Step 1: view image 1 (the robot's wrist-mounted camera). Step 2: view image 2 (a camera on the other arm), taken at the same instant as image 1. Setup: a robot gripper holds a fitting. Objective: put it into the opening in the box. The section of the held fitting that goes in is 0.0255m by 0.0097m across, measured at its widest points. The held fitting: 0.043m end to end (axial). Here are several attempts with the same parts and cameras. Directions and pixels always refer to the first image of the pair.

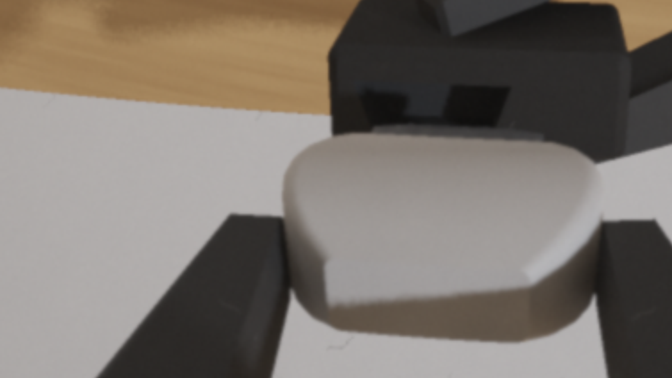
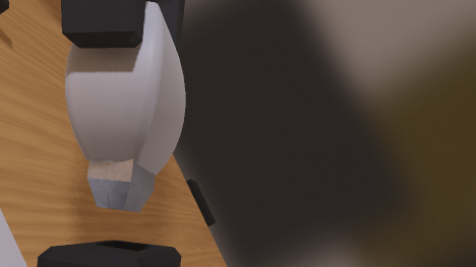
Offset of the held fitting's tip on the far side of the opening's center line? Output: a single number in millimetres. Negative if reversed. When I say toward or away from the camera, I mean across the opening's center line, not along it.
0.6
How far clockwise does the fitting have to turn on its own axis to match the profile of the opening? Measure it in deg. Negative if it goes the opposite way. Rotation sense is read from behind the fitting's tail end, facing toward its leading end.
0
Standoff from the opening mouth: 7.8 mm

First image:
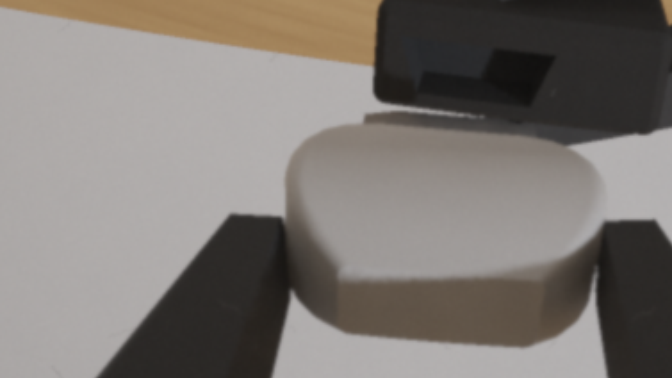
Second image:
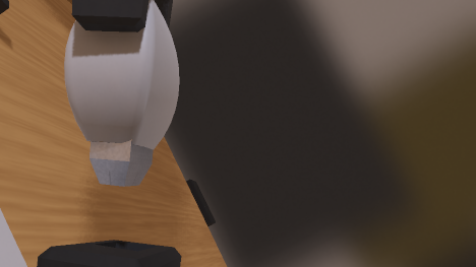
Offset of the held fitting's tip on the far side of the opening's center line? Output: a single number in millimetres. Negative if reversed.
4.4
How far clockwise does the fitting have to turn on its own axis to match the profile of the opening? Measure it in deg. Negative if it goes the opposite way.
0
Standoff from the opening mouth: 13.6 mm
